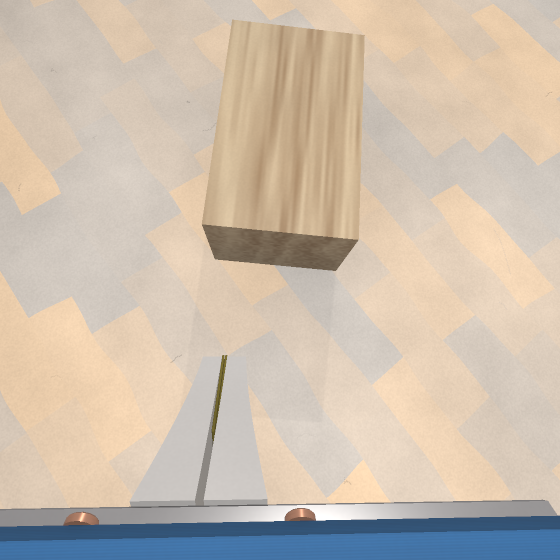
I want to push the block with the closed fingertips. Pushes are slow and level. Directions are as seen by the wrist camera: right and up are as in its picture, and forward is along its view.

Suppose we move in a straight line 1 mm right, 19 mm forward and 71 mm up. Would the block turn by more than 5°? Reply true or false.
true

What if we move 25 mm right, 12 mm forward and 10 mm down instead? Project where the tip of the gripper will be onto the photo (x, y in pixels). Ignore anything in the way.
[306, 385]

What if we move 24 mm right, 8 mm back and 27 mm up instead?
[307, 274]

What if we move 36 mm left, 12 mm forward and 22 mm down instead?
[123, 421]

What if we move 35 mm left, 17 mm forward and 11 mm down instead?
[130, 384]
